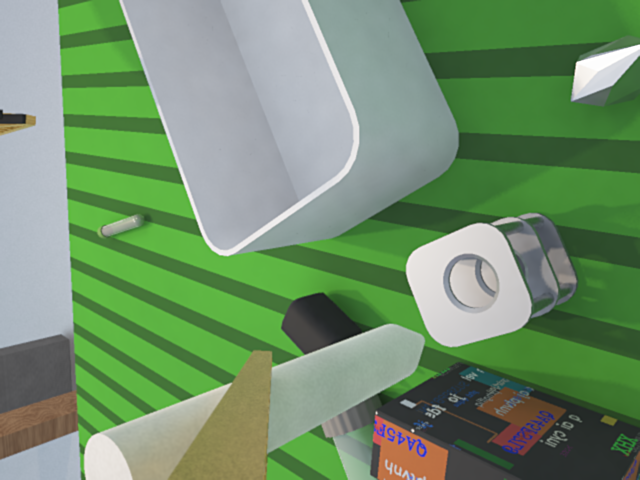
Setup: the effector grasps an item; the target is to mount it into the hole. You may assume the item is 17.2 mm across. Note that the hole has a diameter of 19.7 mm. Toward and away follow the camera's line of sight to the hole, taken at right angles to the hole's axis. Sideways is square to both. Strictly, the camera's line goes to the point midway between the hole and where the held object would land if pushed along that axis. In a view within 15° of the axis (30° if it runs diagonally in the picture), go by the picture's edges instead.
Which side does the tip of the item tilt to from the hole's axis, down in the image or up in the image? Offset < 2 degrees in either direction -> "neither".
neither
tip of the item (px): (419, 340)
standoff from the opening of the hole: 36.1 mm
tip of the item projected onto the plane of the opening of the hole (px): (469, 316)
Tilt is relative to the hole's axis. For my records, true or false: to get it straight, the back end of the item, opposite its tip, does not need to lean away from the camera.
False
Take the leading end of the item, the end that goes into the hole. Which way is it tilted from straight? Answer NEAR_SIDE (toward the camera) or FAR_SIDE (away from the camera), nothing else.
FAR_SIDE
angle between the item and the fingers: 41 degrees
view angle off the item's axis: 33 degrees
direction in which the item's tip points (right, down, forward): [0.64, -0.10, 0.76]
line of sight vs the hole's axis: 29 degrees
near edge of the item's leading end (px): (424, 338)
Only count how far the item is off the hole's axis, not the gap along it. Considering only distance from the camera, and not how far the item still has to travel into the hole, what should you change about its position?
Move it closer to the camera
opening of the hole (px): (470, 283)
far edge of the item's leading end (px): (414, 342)
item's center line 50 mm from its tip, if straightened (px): (319, 386)
